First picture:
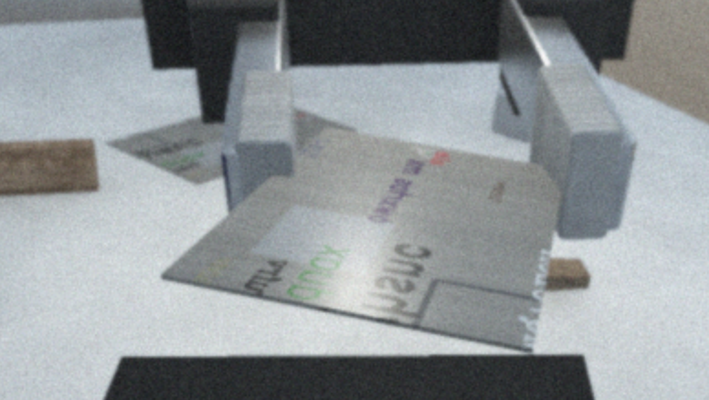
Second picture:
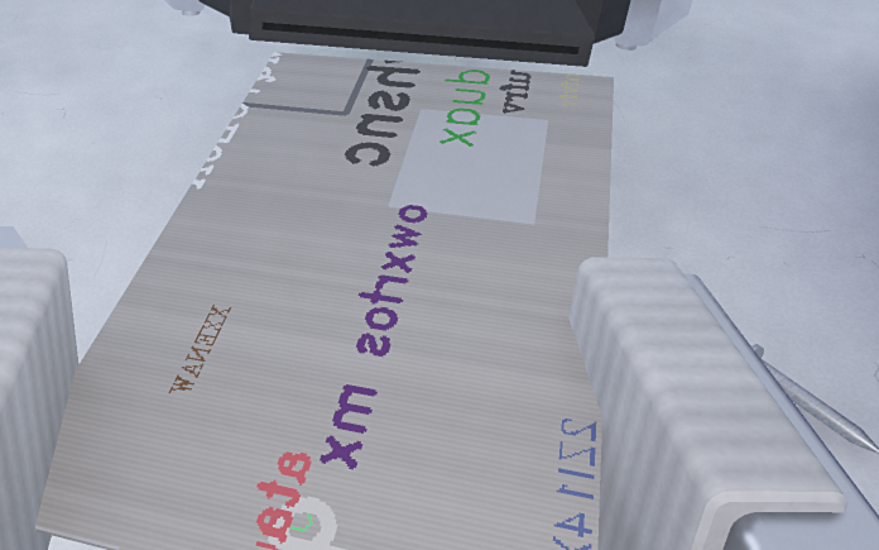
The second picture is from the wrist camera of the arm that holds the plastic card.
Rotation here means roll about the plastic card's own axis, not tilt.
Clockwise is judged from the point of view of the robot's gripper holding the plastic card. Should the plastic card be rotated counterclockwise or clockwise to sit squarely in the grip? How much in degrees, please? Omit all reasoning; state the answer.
Clockwise, 7.1°
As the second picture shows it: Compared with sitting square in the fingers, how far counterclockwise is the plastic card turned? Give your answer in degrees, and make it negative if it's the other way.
7.1
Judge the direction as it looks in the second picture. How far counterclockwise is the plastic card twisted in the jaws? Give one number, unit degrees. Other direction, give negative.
7.1
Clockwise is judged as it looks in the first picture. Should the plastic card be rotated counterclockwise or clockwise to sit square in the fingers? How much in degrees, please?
Counterclockwise, 7.1°
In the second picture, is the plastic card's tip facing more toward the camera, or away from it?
Away
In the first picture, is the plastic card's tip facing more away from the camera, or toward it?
Toward
